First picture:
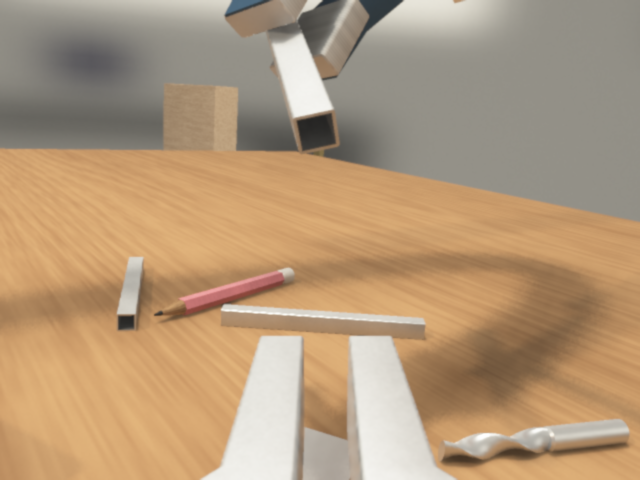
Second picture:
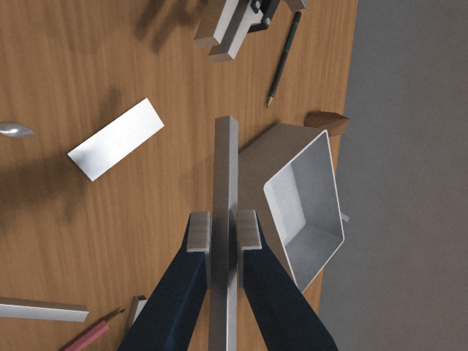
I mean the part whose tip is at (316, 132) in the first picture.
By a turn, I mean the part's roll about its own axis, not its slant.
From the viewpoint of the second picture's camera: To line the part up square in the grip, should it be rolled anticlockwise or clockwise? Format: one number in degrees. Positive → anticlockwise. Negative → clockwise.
-29
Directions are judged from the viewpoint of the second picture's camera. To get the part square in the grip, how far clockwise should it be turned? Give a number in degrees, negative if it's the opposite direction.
29
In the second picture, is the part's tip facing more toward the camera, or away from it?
away
